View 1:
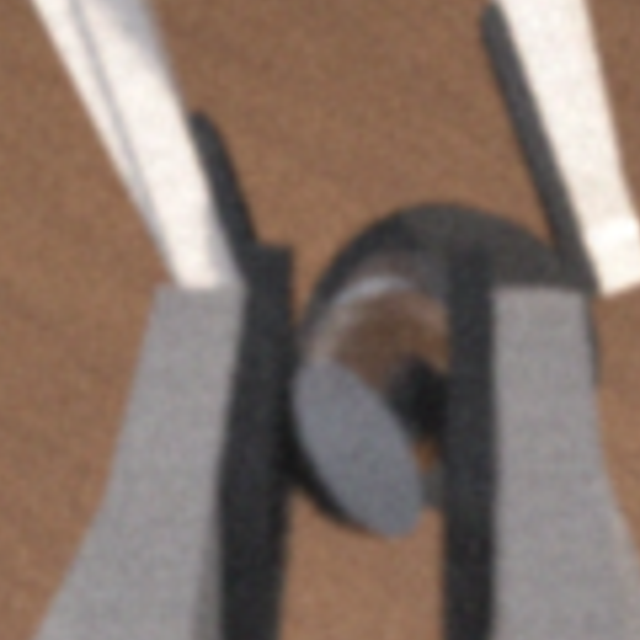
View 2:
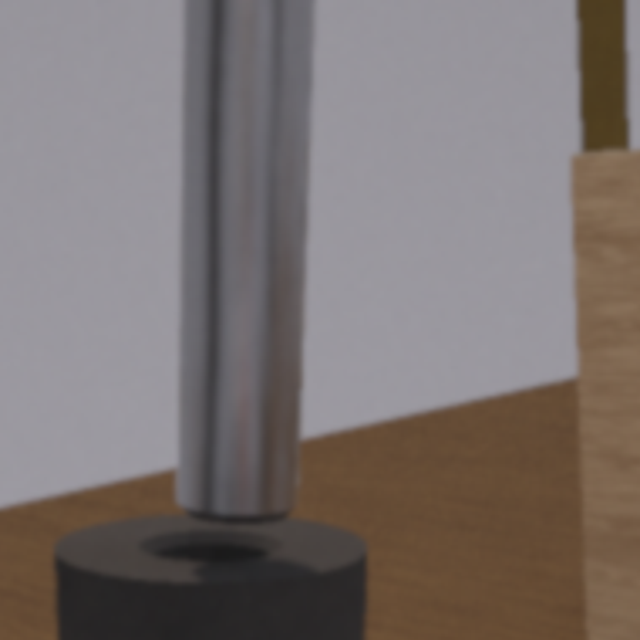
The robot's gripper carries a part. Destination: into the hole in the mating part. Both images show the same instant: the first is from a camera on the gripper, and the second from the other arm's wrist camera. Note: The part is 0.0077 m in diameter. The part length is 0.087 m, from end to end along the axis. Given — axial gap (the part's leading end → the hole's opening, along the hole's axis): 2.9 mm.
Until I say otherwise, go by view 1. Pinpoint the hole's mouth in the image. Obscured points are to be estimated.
(446, 359)
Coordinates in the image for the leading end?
(399, 307)
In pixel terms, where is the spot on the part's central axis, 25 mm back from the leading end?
(392, 333)
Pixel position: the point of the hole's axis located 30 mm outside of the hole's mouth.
(455, 389)
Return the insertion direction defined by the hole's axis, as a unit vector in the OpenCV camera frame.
[0.03, -0.09, 1.00]
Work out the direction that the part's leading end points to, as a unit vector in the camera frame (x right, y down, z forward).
[0.05, -0.11, 0.99]
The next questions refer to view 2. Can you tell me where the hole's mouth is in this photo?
(211, 545)
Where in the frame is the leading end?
(237, 515)
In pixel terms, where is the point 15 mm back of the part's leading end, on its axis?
(243, 267)
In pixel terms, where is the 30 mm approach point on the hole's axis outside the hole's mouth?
(207, 51)
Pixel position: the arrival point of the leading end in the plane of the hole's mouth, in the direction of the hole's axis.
(237, 560)
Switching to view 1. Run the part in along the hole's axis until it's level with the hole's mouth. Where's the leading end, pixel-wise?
(399, 305)
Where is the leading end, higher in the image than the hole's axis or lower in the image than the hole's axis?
Higher
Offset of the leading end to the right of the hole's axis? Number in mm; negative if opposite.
-3.2
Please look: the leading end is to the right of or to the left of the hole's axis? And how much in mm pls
3.2 mm left
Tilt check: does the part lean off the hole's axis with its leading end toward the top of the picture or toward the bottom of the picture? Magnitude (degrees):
1° up
